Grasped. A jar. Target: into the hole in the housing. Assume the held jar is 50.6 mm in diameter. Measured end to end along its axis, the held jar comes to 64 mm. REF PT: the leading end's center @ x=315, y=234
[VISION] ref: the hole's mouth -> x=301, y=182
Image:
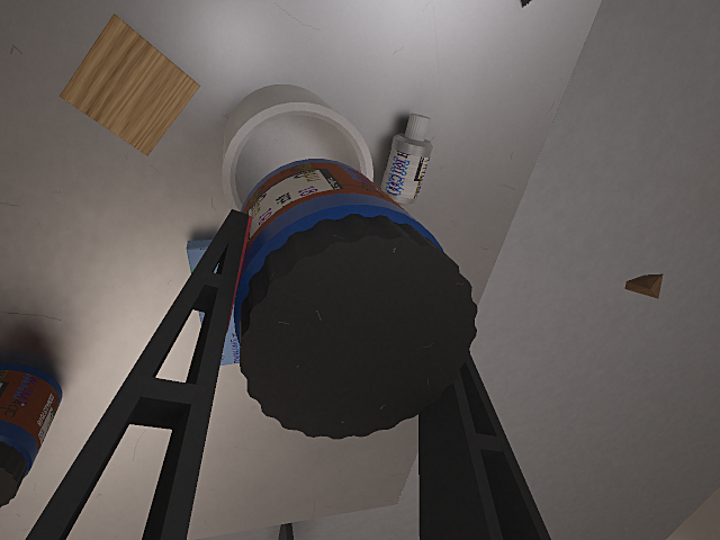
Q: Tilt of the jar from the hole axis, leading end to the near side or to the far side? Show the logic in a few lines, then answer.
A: Leading end at x=315, y=234
50 mm back along its center line: x=350, y=312
If it were straight, that would be at x=352, y=327
The difference has a component of 14.1 px to the near side
At about 3.3 px/mm, that's 14.1 / 3.3 = 4.3 mm
Its tail end leans asin(4.3 / 50) = 5° that way, so its leading end points to the far side
Answer: Far side
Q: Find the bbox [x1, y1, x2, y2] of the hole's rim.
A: [235, 116, 361, 239]
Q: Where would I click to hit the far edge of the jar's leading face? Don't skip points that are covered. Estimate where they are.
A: x=338, y=288
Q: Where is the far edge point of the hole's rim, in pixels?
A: x=323, y=234
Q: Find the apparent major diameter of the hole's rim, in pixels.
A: 127
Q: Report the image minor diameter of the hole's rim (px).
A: 122
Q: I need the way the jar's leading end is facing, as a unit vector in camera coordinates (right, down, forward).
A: [-0.26, -0.43, 0.86]
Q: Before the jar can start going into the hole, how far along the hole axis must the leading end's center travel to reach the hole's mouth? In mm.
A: 46.6 mm
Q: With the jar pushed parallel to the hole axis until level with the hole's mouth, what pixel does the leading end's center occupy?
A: x=296, y=187
